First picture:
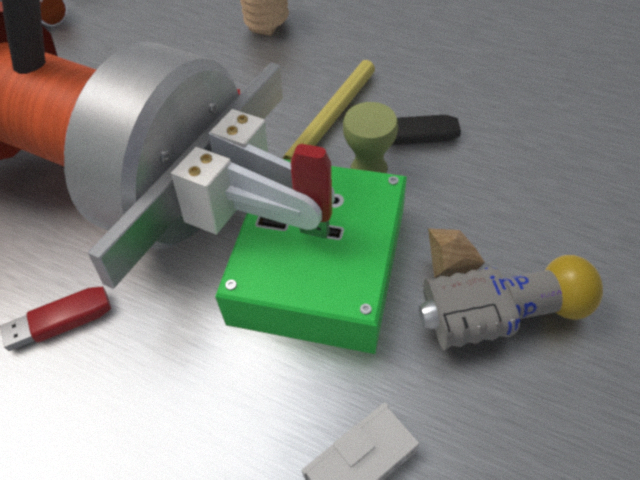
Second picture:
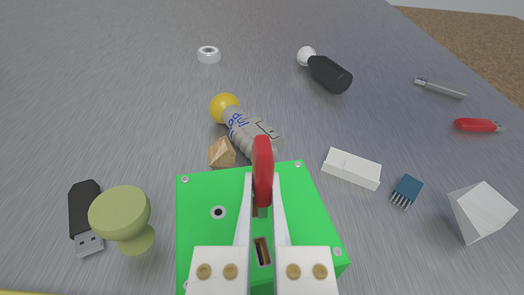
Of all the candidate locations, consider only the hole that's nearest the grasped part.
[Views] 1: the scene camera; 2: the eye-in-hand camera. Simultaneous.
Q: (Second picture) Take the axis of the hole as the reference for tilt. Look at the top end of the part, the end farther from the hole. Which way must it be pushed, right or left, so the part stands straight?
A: Right

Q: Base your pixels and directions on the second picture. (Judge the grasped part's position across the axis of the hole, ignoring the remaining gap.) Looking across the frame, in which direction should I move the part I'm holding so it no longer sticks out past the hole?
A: To the left.

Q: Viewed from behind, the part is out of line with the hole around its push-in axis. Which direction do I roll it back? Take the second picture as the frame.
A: Counterclockwise

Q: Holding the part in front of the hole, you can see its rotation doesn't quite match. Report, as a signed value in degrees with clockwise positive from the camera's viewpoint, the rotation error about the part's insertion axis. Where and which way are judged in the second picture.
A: +5 degrees

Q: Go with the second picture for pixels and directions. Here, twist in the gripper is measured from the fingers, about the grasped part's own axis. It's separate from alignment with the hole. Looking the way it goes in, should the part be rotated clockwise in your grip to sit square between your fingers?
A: Yes

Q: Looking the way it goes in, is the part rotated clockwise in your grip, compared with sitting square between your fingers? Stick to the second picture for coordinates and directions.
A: No

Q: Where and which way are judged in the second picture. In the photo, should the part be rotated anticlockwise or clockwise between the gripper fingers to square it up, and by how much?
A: It should be rotated 9° clockwise between the fingers.

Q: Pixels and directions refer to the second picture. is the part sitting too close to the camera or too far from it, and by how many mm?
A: too close to the camera, 2.4 mm

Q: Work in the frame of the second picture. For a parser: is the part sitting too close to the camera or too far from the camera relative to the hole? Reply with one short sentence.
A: It is too close to the camera.

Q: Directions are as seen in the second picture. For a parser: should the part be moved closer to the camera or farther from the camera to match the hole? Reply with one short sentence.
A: It should be moved farther from the camera.
